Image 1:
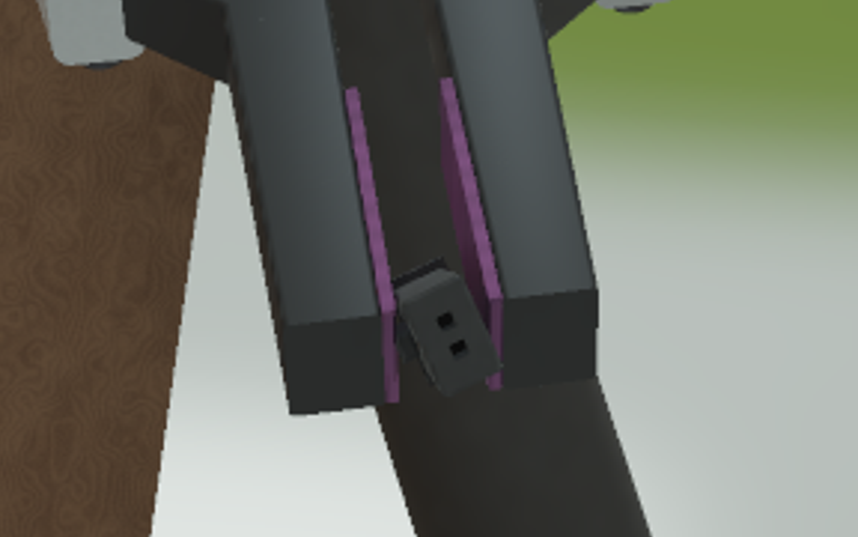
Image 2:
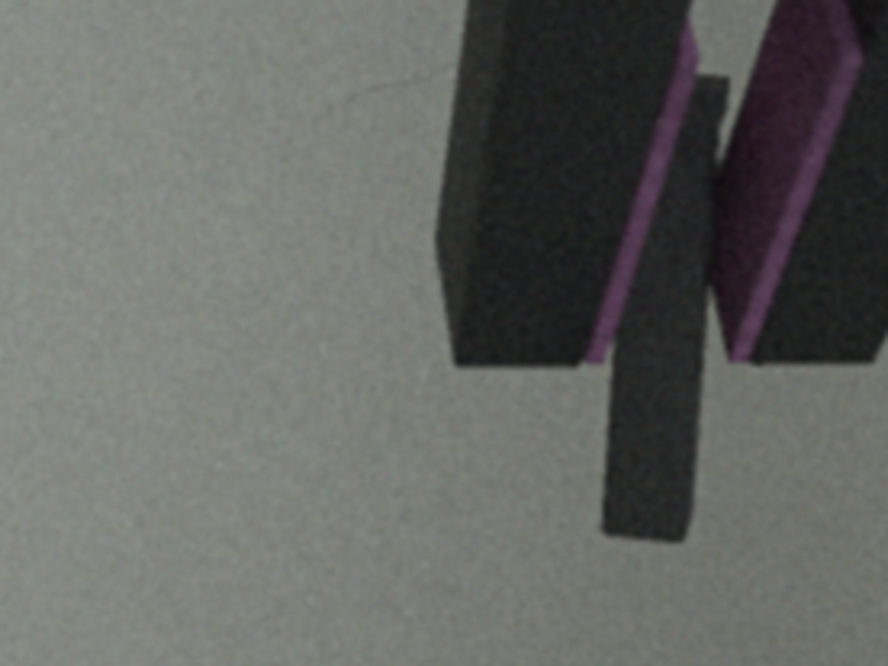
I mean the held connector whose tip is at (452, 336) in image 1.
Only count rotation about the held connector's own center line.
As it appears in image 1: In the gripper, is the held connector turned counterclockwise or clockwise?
counterclockwise
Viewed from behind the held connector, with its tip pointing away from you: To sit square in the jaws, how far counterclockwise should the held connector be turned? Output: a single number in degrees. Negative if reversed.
19
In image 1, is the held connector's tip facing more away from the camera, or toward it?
toward
